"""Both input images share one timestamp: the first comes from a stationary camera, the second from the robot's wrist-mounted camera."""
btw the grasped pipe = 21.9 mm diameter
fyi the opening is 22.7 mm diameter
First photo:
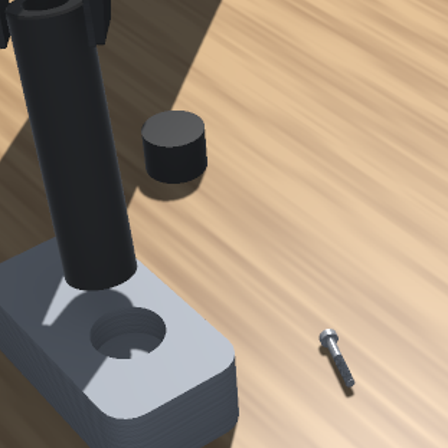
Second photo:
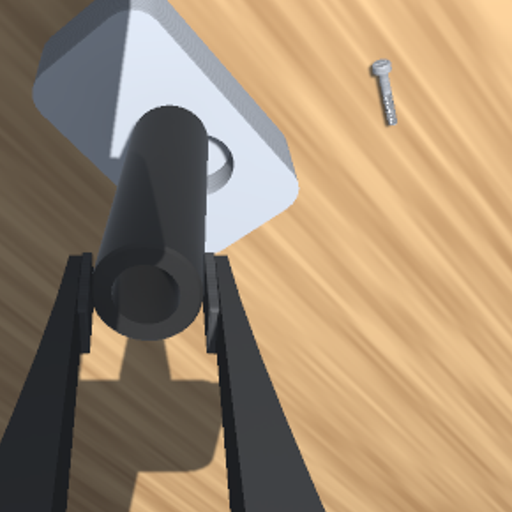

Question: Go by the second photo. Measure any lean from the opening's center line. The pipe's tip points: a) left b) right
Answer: b
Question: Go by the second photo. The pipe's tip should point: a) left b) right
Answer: a
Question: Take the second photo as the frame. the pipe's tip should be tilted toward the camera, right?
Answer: yes
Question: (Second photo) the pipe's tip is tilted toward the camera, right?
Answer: no
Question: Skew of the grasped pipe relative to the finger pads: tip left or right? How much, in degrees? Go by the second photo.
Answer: Right, 5°
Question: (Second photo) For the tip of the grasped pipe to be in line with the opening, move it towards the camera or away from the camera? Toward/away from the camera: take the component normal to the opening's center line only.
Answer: Away
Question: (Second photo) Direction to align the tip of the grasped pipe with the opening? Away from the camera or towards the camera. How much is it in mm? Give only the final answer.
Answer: Away, 15.6 mm
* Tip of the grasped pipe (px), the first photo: x=101, y=271
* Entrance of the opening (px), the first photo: x=127, y=332
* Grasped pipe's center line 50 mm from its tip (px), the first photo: x=69, y=116
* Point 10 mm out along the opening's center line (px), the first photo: x=124, y=307
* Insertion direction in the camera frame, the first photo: [0.08, 0.70, 0.71]
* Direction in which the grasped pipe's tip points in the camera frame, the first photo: [0.14, 0.81, 0.57]
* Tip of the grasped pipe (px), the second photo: x=169, y=142
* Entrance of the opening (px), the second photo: x=196, y=166
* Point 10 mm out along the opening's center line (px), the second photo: x=198, y=184
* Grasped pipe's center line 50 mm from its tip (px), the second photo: x=157, y=219
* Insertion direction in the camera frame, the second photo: [0.00, -0.56, 0.83]
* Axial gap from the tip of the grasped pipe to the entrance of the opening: 10.8 mm
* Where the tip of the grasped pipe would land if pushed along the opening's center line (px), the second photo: x=169, y=123
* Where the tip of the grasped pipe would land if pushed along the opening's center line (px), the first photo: x=105, y=298
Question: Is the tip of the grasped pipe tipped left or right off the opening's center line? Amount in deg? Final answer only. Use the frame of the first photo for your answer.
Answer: Right, 2°
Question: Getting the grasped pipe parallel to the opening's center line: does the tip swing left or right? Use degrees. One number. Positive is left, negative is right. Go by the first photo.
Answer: +2
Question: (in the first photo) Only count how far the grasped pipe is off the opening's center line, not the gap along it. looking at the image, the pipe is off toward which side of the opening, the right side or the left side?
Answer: the left side
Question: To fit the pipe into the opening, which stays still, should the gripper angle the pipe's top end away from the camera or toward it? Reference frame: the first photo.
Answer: Angle the top end 11 degrees toward the camera.
